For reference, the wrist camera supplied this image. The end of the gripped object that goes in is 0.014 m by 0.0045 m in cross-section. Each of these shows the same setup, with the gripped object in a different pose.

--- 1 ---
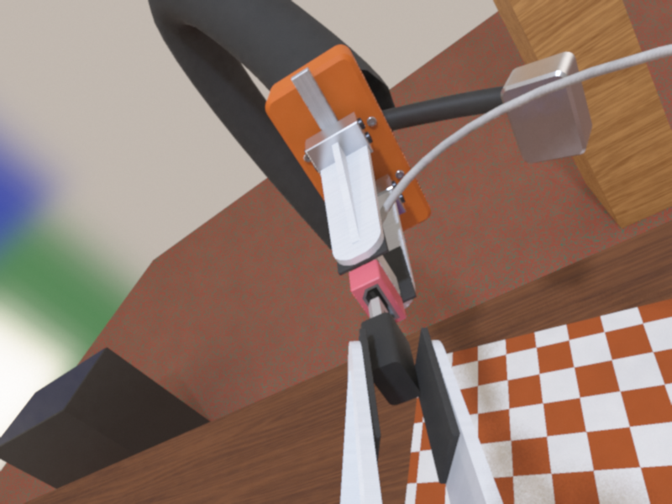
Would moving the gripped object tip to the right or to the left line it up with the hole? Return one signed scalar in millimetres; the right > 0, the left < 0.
0
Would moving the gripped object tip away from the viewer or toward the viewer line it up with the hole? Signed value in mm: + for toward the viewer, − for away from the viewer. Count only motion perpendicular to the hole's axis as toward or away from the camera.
0
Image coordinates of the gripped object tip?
(381, 314)
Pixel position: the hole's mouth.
(379, 305)
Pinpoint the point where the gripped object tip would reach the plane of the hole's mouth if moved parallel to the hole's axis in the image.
(379, 305)
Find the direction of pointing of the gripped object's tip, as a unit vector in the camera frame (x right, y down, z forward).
[-0.04, -0.54, 0.84]

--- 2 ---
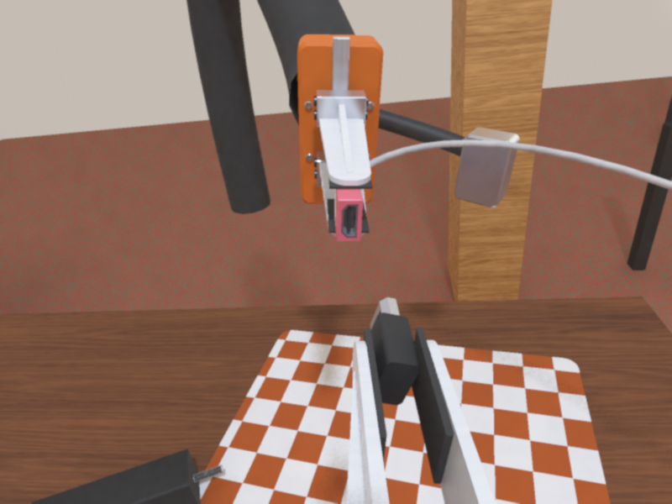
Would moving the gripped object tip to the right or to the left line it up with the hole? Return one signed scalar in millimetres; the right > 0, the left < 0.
-6
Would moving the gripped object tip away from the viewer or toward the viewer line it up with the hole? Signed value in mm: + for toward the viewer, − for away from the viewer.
2
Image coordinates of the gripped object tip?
(381, 314)
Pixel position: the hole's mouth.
(349, 221)
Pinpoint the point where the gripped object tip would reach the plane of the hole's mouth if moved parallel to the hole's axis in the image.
(364, 223)
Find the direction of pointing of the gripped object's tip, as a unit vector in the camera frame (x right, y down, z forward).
[-0.04, -0.54, 0.84]

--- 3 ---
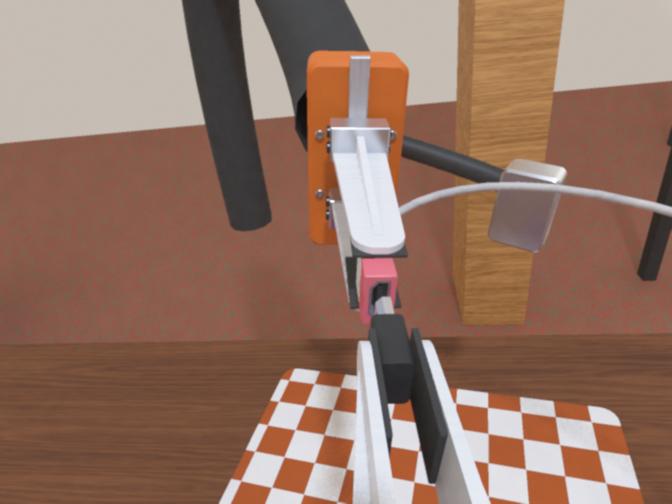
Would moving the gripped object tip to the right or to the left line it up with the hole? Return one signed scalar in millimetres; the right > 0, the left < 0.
0
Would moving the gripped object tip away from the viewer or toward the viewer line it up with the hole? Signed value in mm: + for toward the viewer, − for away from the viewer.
0
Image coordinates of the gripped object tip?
(381, 314)
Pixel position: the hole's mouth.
(378, 301)
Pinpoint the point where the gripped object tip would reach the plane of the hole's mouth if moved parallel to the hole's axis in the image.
(378, 301)
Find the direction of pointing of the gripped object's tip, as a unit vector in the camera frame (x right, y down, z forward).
[-0.04, -0.54, 0.84]

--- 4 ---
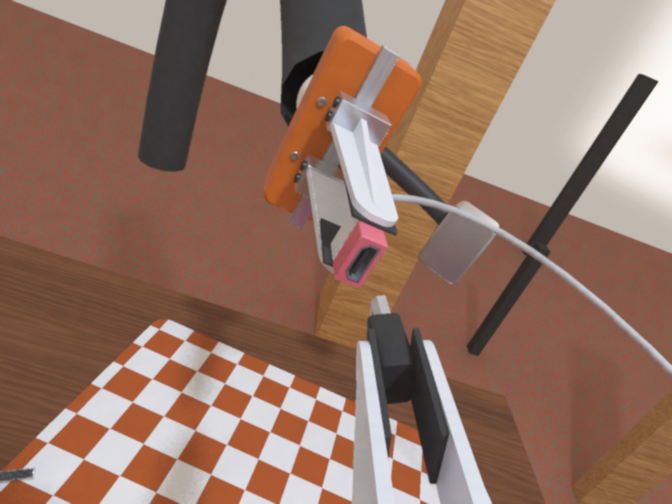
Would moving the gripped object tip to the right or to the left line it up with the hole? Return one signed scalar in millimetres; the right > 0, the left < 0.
-2
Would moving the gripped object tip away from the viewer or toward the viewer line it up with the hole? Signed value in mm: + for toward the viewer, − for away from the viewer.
5
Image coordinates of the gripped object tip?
(376, 312)
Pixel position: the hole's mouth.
(360, 263)
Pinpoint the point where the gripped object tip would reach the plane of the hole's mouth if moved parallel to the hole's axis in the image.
(368, 272)
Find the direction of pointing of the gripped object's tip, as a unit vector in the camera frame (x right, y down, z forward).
[-0.11, -0.57, 0.81]

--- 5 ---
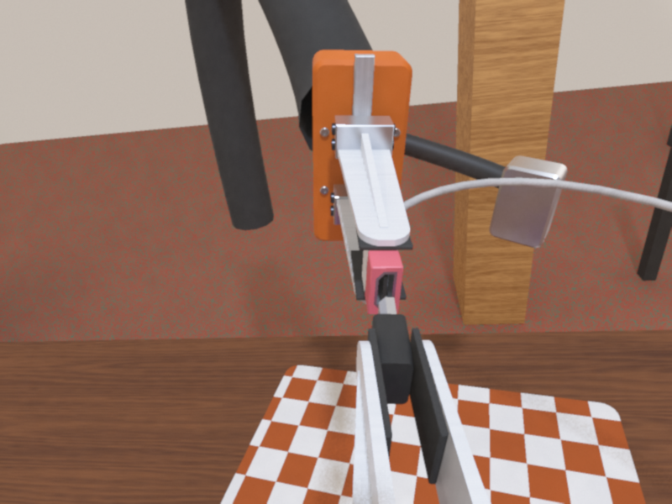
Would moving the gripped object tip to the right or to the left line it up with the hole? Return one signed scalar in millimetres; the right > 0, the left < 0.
2
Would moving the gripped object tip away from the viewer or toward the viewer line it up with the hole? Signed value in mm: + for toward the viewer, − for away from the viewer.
0
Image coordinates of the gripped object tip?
(384, 314)
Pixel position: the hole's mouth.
(385, 291)
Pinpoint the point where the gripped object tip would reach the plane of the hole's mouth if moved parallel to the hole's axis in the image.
(380, 291)
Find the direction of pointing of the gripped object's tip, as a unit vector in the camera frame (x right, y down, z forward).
[0.01, -0.54, 0.84]

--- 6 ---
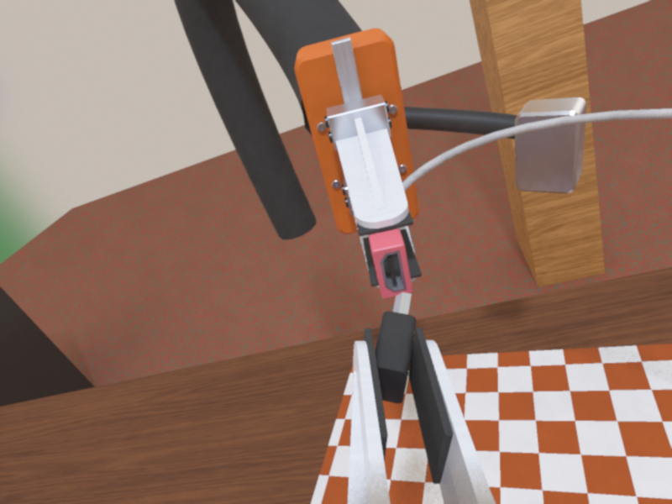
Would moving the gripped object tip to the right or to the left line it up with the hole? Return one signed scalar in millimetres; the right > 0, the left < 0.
0
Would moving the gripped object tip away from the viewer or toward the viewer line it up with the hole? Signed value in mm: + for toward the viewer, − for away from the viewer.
5
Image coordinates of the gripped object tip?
(401, 307)
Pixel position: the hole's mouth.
(393, 272)
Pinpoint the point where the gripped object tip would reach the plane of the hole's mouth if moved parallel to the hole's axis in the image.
(395, 283)
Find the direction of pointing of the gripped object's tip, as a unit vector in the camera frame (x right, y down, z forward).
[0.24, -0.65, 0.72]

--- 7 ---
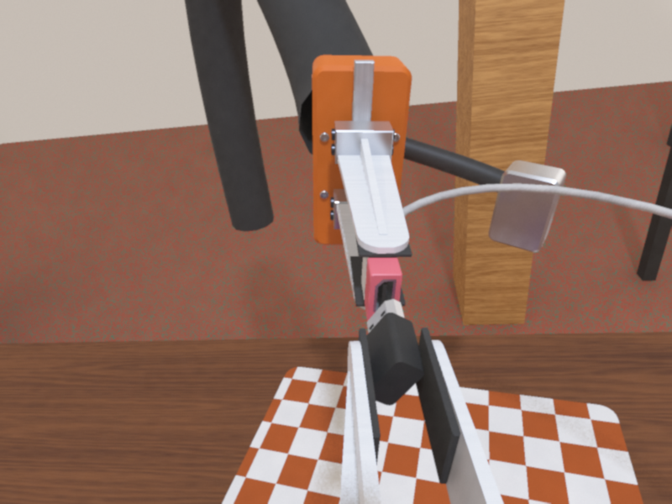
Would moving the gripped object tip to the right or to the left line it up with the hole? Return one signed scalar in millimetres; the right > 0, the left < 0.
2
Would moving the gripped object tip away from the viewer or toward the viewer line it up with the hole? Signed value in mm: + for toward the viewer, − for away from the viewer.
-3
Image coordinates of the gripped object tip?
(381, 314)
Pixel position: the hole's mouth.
(384, 298)
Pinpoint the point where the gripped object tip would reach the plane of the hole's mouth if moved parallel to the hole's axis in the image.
(377, 292)
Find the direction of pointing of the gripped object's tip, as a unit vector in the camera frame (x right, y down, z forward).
[-0.04, -0.54, 0.84]

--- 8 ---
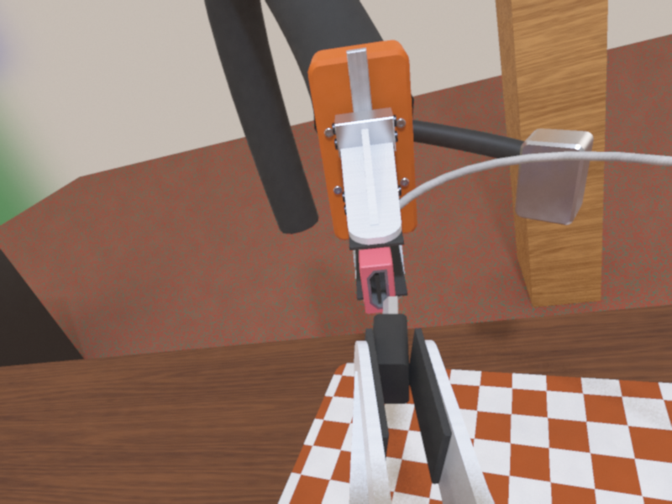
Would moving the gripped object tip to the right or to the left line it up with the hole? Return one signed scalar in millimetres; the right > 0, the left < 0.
-3
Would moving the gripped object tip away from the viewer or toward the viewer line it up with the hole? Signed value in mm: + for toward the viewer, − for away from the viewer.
2
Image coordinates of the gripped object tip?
(391, 313)
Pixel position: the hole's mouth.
(378, 290)
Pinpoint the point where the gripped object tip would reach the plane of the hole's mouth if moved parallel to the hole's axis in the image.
(388, 293)
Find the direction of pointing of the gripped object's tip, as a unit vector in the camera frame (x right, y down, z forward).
[0.10, -0.55, 0.83]
